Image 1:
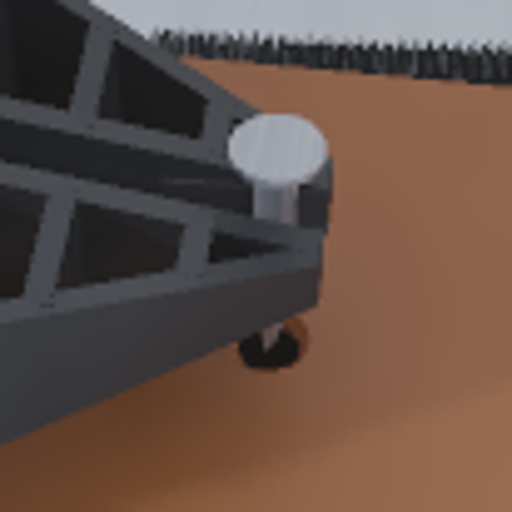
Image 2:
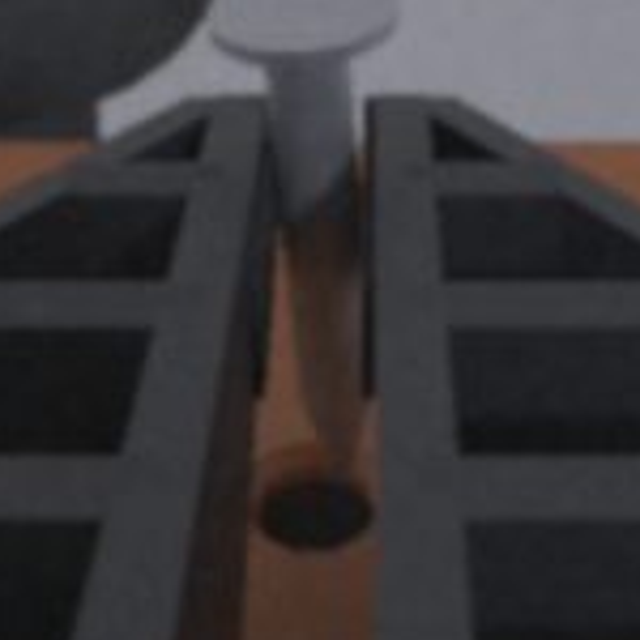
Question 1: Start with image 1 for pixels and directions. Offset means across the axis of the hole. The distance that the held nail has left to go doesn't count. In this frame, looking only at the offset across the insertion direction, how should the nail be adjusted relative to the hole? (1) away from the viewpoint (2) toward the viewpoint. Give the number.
1
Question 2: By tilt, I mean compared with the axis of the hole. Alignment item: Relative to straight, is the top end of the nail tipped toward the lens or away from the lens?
The top end is tipped 2.4° away from the lens.
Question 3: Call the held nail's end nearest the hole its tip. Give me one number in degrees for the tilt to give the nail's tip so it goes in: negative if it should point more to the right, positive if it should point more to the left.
-1.8°
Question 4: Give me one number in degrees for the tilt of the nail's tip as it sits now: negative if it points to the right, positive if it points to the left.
+1.8°
